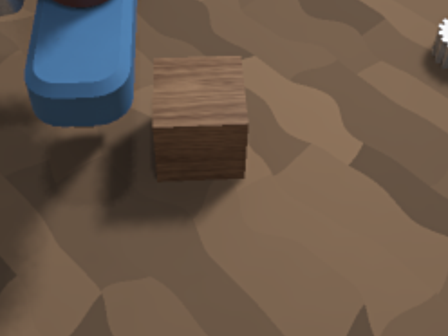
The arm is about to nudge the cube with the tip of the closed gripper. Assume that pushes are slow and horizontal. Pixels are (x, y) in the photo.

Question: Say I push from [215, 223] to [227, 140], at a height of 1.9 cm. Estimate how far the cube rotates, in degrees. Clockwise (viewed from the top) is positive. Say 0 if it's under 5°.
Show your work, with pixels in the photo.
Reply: In the photo, it goes mostly up.
The center of mass is at [199, 118]. Projected to the push's height, it's at [199, 126].
The push's line passes right of the center of mass.
Pushing up, right of the center of mass, turns it counterclockwise.
Answer: -20
